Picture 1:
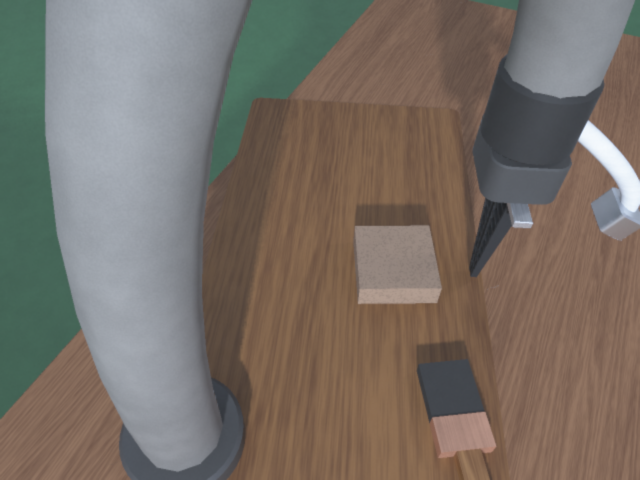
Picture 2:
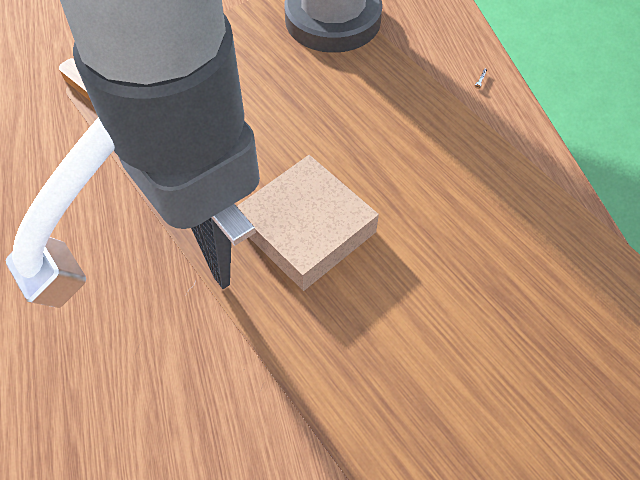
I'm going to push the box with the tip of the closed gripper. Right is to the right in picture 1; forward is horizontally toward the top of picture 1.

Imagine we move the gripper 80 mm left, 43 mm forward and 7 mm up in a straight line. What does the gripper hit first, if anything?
The box
